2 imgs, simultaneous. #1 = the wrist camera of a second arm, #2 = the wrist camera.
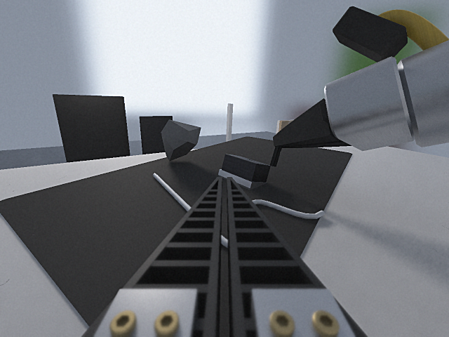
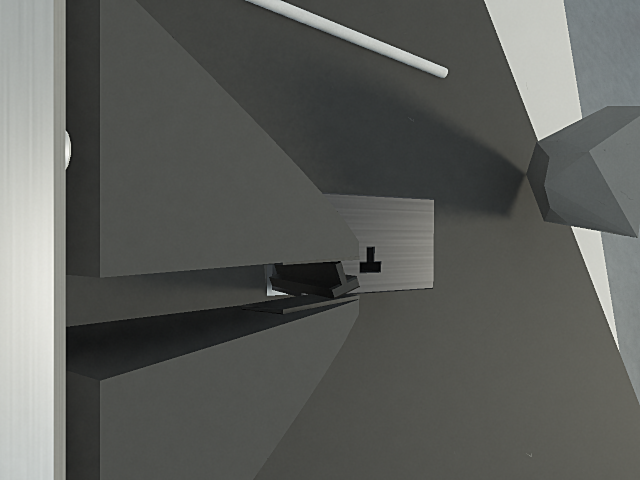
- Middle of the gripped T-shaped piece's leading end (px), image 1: (272, 166)
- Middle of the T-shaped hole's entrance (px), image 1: (250, 160)
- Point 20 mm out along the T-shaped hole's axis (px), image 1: (254, 145)
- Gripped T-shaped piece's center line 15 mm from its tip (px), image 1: (276, 154)
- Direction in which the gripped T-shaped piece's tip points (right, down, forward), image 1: [-0.25, 0.95, 0.17]
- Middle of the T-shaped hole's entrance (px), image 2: (370, 259)
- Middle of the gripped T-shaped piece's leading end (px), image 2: (278, 268)
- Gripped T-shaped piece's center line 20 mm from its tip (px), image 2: (308, 272)
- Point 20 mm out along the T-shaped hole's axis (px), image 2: (410, 263)
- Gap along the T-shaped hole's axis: 0.6 mm
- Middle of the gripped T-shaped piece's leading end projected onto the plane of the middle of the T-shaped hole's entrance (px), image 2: (277, 268)
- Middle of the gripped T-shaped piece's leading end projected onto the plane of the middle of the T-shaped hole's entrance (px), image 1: (272, 166)
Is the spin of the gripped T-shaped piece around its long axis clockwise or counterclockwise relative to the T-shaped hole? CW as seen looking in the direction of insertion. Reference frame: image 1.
Counterclockwise
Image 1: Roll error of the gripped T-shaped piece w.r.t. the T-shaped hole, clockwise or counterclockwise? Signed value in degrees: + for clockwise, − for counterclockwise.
-19.7
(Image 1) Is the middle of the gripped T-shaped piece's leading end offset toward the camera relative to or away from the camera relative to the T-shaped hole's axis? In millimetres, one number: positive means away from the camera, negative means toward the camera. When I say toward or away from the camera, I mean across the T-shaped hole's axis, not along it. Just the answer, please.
-17.1
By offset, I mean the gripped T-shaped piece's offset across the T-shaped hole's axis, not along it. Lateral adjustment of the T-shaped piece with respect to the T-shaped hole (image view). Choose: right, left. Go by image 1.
Left
